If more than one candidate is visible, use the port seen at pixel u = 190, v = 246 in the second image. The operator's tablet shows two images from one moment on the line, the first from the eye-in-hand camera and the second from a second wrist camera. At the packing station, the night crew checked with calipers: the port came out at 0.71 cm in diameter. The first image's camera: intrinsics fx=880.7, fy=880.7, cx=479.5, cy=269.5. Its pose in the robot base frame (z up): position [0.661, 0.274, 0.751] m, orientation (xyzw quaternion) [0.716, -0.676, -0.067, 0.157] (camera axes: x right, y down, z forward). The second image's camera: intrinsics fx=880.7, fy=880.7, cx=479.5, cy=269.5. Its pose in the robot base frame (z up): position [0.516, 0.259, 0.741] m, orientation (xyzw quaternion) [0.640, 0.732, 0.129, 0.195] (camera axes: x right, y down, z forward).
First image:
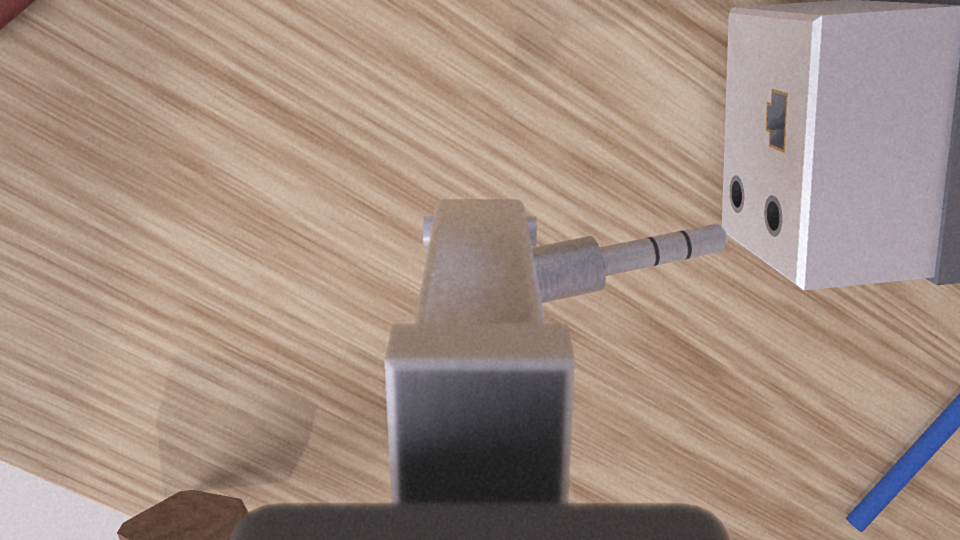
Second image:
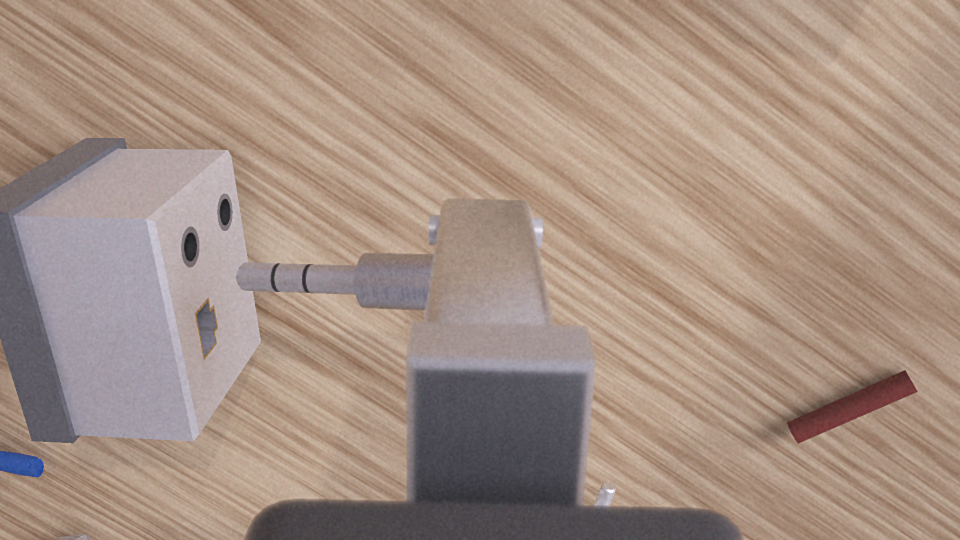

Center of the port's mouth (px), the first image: (773, 216)
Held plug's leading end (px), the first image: (722, 236)
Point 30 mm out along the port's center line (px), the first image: (649, 227)
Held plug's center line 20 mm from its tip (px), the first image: (638, 254)
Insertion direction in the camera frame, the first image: [0.99, -0.09, 0.09]
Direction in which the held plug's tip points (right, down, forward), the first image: [0.96, -0.20, 0.20]
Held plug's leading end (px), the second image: (241, 276)
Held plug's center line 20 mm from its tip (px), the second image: (323, 279)
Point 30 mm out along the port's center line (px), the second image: (311, 249)
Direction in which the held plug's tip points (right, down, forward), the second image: [-0.96, -0.03, 0.27]
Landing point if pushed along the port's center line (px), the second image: (165, 274)
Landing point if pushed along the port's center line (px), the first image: (800, 229)

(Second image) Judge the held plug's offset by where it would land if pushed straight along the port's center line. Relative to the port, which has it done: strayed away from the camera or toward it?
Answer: toward

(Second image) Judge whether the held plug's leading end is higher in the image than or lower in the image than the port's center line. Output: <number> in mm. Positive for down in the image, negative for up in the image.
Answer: 6.5

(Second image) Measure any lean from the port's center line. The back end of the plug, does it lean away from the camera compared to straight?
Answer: No

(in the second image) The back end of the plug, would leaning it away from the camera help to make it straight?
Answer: Yes

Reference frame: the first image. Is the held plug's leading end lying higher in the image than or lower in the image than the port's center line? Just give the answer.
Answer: Lower
